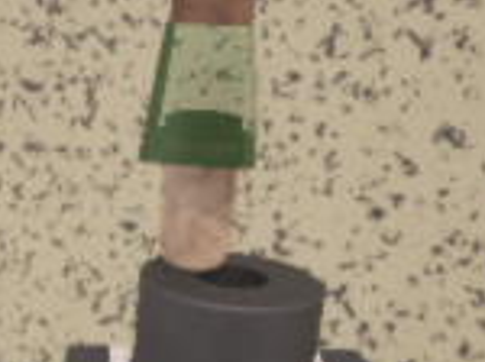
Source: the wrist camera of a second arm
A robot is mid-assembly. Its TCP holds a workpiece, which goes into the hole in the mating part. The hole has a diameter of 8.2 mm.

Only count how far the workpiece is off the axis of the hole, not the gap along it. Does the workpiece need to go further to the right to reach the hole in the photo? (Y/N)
Y
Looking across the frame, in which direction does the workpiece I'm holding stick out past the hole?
To the left.
